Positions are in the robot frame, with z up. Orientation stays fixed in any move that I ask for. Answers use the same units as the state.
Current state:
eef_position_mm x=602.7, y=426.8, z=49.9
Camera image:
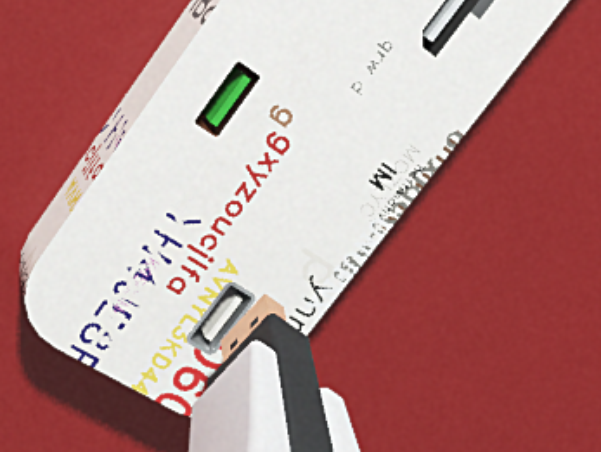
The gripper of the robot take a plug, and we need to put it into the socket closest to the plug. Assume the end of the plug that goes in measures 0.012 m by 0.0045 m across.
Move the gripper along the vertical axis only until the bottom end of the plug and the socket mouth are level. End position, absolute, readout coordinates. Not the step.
x=602.7, y=426.8, z=39.4
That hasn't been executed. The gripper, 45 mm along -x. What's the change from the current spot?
x=-45.0, y=0.0, z=0.0
